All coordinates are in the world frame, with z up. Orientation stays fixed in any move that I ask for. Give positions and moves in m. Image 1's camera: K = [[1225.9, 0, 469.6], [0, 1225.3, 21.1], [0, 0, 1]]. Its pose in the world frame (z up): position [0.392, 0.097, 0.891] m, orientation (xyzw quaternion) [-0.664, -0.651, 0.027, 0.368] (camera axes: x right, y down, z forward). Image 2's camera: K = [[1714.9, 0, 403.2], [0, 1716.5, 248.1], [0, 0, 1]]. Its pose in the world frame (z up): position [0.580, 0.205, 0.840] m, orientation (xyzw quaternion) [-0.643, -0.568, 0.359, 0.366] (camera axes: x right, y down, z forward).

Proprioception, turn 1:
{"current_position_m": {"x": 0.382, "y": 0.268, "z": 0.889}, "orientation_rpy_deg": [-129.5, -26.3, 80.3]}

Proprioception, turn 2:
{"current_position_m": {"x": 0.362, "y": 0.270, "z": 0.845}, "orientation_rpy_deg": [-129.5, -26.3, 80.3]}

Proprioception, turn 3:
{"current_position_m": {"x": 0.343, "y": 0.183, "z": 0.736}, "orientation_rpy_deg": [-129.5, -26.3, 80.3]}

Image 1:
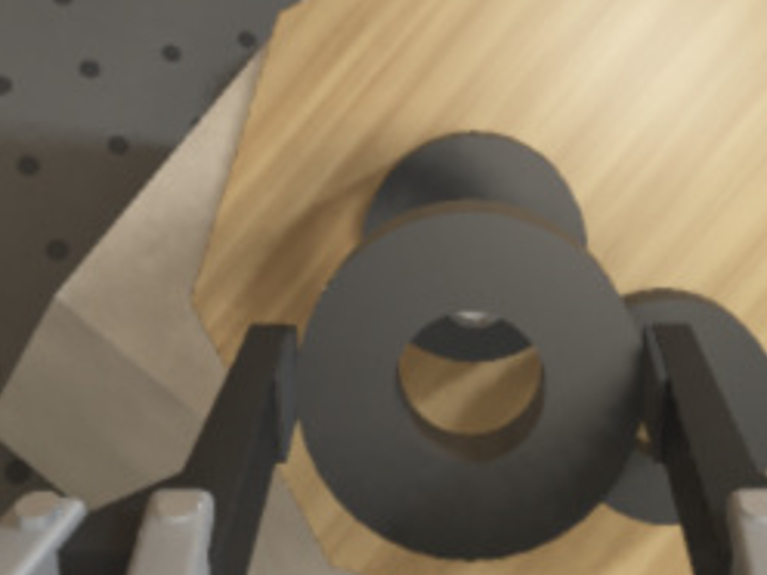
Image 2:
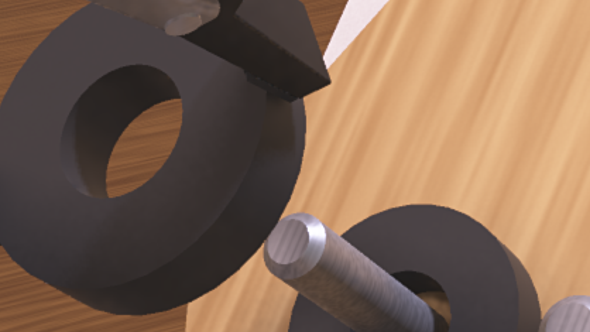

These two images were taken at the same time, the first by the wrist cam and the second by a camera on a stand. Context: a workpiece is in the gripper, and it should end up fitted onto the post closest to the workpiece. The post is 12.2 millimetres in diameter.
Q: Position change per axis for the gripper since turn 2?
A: {"x": -0.019, "y": -0.087, "z": -0.109}
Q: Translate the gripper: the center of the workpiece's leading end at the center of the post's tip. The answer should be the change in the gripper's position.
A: {"x": -0.020, "y": 0.018, "z": -0.026}
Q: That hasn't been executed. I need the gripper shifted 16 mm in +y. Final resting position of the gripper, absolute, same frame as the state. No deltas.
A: {"x": 0.343, "y": 0.199, "z": 0.736}
